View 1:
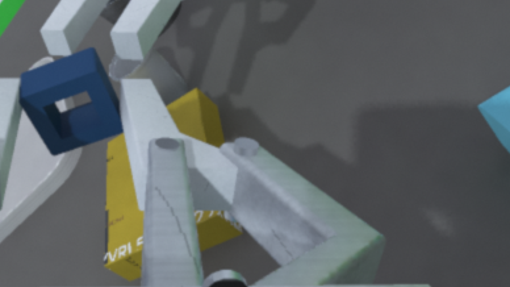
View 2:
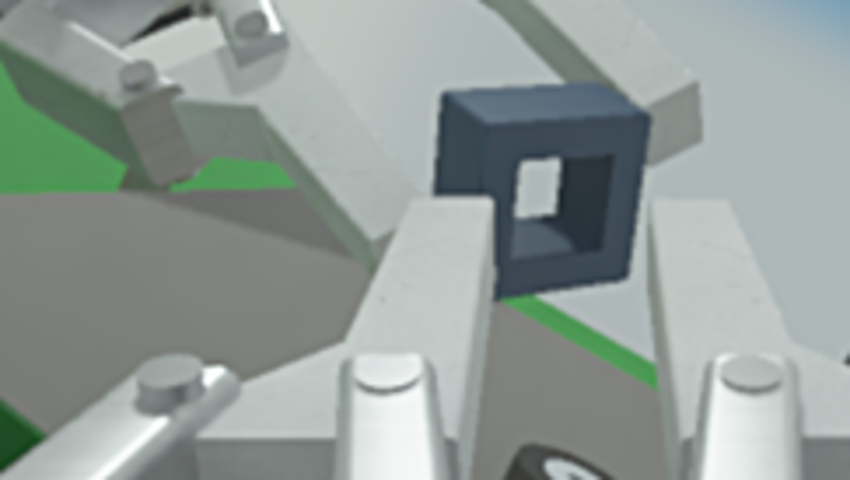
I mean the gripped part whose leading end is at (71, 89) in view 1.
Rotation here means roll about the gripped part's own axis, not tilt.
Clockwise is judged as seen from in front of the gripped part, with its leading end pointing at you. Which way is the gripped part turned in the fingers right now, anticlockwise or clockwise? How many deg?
23 degrees clockwise
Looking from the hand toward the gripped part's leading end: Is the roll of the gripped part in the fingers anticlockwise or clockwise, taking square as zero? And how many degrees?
23 degrees anticlockwise
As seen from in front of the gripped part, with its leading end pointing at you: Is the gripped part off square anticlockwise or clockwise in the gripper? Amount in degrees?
23 degrees clockwise
